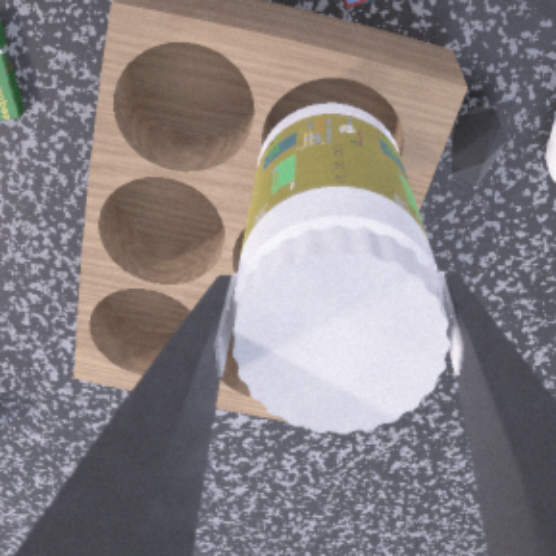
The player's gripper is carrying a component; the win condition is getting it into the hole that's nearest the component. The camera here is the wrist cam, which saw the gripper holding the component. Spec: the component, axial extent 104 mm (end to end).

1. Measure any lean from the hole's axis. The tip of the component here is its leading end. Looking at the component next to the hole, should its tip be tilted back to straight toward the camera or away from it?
Its tip should be tilted back toward the camera.
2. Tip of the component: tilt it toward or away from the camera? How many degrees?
Toward, 9.0°
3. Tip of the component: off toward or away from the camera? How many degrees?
Away, 9.0°
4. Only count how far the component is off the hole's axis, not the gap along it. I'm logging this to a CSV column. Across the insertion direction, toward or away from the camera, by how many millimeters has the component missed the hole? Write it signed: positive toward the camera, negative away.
-2.5
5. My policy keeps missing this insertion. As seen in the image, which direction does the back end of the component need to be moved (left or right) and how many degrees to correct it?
Left, 1.5 degrees
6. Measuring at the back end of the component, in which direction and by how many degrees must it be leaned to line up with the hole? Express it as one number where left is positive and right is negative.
+1.5°
